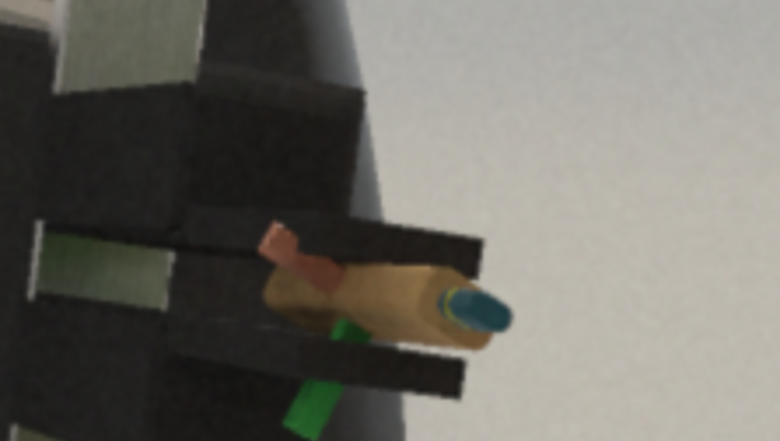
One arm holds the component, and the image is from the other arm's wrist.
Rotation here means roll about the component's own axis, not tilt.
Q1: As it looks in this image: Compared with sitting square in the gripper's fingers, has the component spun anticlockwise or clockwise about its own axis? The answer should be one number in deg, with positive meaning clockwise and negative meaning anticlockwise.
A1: 22.5
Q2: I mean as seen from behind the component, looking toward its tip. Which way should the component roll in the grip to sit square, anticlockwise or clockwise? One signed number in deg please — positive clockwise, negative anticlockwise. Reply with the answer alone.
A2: 22.5
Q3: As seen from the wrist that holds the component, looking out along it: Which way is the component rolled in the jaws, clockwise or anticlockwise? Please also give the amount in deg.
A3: anticlockwise, 22.5 degrees
